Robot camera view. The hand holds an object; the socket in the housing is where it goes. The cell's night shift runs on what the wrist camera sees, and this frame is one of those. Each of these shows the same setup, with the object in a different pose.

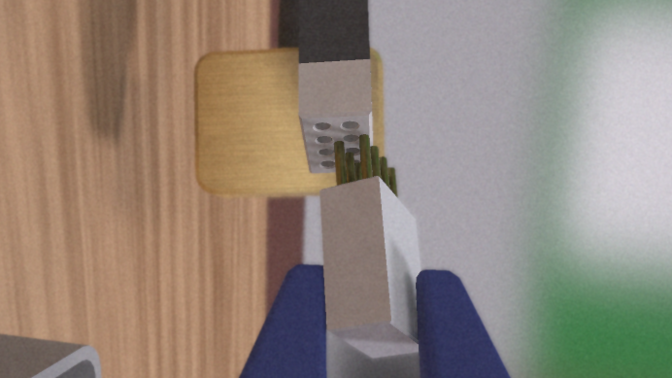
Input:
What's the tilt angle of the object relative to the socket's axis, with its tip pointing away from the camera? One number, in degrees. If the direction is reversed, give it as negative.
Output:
0
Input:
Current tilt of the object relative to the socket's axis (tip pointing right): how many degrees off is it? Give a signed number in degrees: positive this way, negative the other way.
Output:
-3
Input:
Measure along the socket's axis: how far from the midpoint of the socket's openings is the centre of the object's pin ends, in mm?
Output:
0.3 mm

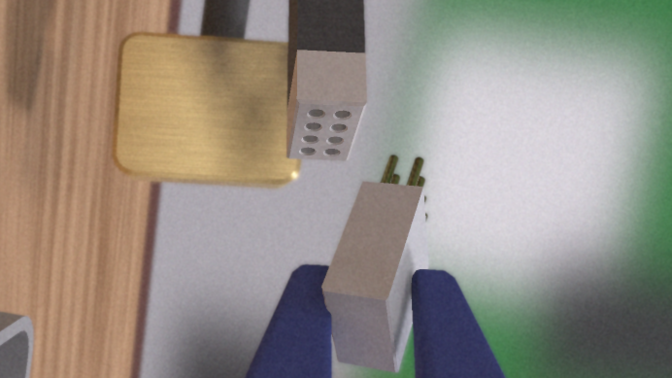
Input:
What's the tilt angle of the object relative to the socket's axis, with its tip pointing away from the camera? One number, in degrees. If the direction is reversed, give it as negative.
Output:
20
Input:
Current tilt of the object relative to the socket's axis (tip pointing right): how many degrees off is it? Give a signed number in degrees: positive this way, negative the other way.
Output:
16
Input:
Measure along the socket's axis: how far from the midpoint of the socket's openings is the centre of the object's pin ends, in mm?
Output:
5.8 mm

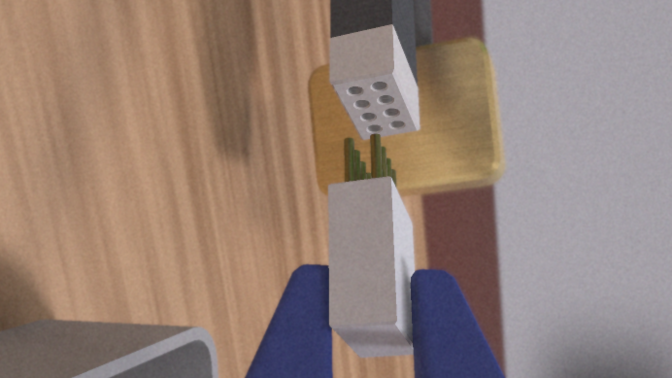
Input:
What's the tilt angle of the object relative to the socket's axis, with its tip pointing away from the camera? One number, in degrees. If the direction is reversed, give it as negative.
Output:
-3
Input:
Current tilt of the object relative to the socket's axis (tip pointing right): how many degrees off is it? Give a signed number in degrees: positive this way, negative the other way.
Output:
0
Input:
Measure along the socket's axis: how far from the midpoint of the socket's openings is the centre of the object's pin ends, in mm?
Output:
10.6 mm

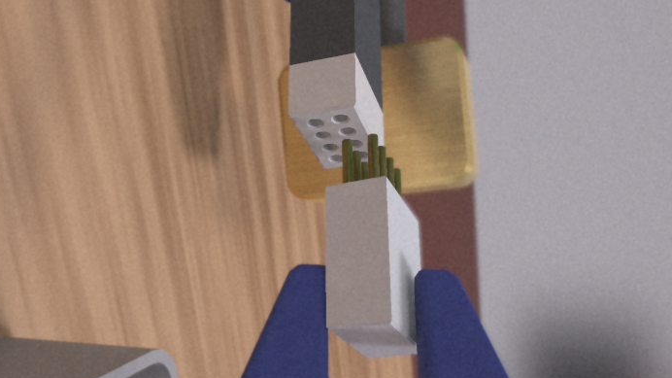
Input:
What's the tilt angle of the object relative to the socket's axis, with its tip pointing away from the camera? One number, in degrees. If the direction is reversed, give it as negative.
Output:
-1
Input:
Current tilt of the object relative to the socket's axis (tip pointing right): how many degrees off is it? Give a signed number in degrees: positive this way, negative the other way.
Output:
0
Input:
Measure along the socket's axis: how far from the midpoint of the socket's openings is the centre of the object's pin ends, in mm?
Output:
3.0 mm

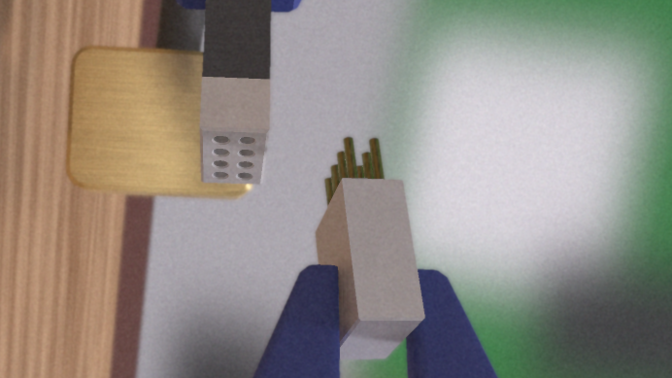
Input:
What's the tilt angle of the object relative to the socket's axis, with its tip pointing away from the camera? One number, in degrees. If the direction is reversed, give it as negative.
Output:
3
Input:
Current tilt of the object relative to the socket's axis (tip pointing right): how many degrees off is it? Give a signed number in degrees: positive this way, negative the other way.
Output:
-4
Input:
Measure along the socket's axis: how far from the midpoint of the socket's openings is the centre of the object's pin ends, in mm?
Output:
0.7 mm

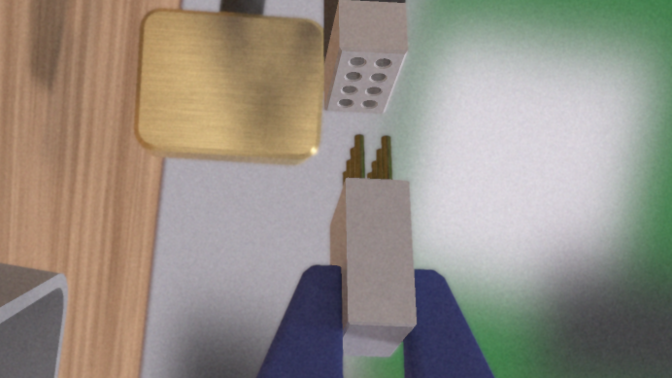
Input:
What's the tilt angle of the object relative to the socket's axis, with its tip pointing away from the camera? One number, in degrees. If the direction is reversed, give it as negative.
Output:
0
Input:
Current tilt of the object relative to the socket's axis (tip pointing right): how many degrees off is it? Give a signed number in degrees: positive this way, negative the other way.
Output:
0
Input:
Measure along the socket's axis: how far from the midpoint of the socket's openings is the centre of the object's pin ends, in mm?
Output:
11.4 mm

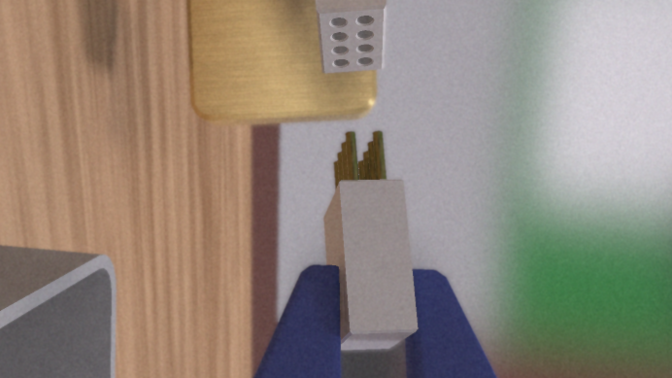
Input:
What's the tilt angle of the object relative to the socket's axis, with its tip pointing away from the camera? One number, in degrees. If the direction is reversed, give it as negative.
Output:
-4
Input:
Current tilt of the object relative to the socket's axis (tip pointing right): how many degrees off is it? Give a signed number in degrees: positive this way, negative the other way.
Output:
-2
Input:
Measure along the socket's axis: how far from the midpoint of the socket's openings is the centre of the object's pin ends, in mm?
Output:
15.9 mm

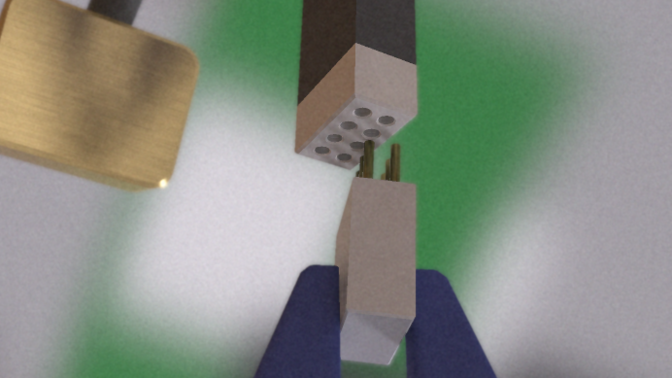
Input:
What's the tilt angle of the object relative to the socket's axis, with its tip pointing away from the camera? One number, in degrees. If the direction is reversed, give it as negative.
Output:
5
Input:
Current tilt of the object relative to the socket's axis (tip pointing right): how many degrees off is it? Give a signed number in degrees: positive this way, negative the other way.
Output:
1
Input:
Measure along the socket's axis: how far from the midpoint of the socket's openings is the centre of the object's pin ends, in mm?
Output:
0.7 mm
